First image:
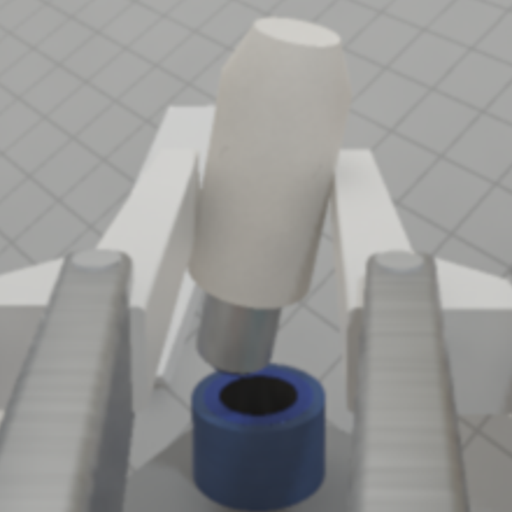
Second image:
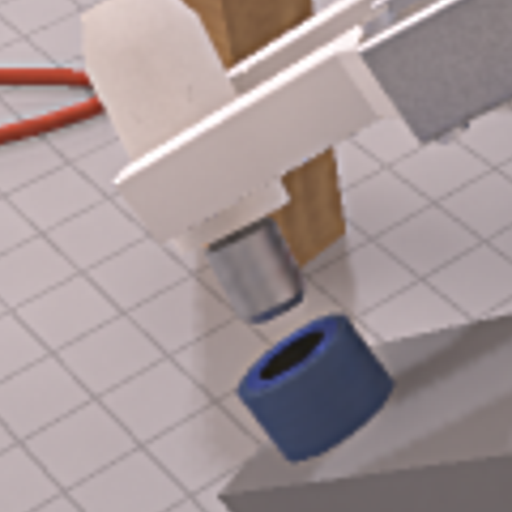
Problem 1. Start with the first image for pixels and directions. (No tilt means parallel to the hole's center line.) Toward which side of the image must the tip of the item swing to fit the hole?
Right

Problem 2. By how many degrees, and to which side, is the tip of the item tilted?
11° to the left

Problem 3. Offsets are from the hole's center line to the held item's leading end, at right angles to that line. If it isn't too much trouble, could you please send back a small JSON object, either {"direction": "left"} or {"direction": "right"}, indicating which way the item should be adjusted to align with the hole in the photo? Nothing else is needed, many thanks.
{"direction": "right"}

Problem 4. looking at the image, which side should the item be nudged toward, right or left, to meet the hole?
right

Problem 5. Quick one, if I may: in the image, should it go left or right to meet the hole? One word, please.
right

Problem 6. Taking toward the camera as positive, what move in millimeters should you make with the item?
-4 mm

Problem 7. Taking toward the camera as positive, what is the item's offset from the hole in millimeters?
4 mm

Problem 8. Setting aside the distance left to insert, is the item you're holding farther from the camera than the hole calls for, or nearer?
Nearer

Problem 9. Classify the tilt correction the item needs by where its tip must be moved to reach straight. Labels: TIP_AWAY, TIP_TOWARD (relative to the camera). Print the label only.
TIP_TOWARD

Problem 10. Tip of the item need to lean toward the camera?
Yes
